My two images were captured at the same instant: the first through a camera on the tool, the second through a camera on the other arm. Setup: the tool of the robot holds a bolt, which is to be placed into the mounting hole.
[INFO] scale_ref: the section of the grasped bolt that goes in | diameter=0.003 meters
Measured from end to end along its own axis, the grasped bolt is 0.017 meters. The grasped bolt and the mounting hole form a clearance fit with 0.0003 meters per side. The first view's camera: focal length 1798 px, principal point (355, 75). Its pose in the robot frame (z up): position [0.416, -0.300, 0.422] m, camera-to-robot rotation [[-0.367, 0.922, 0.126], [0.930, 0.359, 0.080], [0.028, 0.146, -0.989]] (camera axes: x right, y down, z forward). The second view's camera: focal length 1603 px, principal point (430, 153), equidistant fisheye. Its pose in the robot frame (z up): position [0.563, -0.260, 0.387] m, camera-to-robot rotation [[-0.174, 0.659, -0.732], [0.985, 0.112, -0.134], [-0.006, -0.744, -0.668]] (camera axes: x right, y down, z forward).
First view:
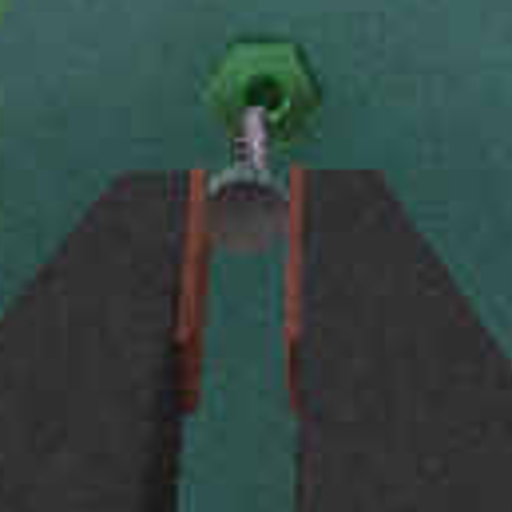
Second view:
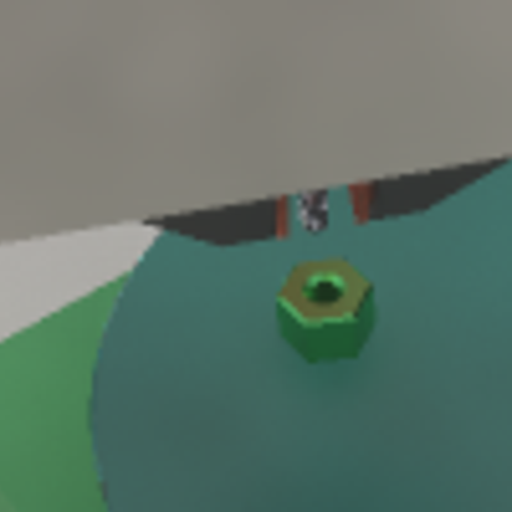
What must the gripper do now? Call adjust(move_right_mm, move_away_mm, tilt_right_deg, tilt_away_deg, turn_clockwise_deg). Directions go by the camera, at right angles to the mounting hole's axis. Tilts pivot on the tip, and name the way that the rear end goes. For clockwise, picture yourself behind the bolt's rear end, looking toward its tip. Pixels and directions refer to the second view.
adjust(0.5, 0.4, 0, 17, 0)
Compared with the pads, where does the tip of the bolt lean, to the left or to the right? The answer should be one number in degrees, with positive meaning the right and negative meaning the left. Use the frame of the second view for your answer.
0.0
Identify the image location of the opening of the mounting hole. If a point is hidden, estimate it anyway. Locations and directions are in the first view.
(264, 97)
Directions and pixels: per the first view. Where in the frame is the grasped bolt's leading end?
(255, 121)
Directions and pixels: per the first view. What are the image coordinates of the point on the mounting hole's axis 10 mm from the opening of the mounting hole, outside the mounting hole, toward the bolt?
(261, 114)
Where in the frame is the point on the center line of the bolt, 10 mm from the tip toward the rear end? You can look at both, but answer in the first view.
(249, 174)
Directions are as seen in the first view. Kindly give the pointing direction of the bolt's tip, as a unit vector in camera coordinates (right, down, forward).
[0.00, -0.43, 0.91]
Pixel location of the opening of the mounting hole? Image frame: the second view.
(324, 288)
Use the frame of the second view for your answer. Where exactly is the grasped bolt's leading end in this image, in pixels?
(314, 222)
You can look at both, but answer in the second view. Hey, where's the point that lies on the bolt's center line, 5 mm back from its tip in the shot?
(313, 199)
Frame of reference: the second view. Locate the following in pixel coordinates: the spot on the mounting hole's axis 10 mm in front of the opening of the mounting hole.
(319, 225)
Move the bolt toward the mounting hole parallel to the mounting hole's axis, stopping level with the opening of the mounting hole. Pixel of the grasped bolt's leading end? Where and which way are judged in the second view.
(320, 291)
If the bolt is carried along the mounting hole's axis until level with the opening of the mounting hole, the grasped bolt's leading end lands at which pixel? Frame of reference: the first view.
(258, 101)
